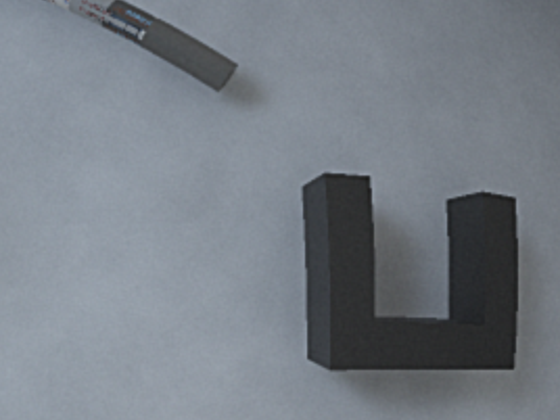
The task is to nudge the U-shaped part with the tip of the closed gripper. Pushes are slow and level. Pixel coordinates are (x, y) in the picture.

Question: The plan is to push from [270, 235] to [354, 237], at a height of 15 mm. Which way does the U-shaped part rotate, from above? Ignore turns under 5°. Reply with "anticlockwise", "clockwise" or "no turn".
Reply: clockwise
